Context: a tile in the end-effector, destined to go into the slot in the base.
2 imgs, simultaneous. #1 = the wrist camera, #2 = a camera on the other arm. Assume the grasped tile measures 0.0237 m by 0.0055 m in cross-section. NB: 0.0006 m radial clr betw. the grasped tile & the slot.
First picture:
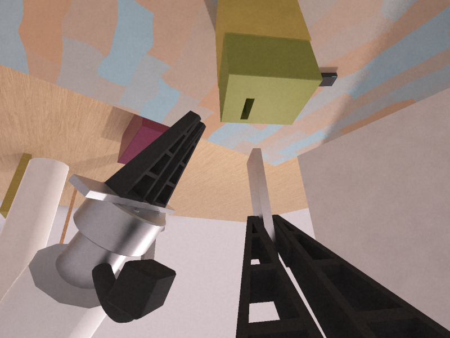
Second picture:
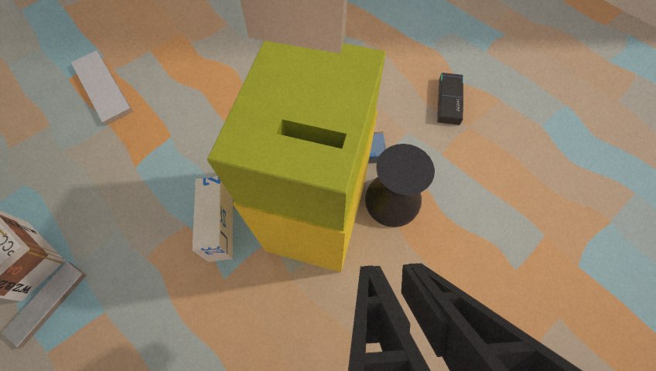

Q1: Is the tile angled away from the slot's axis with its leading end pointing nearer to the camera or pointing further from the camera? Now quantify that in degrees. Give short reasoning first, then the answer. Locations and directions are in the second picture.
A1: Leading end at [296, 38]
10 mm back along its center line: [294, 3]
If it were straight, that would be at [292, 4]
The difference has a component of 0.6 px further from the camera
At about 3.0 px/mm, that's 0.6 / 3.0 = 0.2 mm
Its rear end leans asin(0.2 / 10) = 1° that way, so its leading end points nearer to the camera
=> nearer, 1°

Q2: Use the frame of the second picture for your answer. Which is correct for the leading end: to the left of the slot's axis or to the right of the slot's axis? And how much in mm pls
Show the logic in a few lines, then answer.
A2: Leading end at [296, 38], slot at [311, 133]
Gap along the axis ≈ 43.4 mm
Pushed straight in, it lands at [307, 132]
Its miss has a component of 3.3 px to the left
Scale that way ≈ 2.74 px/mm
Offset = 3.3 / 2.74 = 1.2 mm
=> left, 1.2 mm
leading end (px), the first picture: [253, 156]
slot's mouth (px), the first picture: [246, 109]
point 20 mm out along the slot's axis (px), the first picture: [249, 130]
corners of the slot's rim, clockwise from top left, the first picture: [246, 98], [254, 98], [247, 119], [240, 119]
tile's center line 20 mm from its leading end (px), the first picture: [256, 182]
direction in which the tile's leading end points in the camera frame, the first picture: [-0.08, -0.92, 0.38]
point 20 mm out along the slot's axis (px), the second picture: [307, 98]
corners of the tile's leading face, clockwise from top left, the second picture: [255, 24], [344, 38], [340, 54], [248, 38]
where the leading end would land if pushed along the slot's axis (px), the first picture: [247, 108]
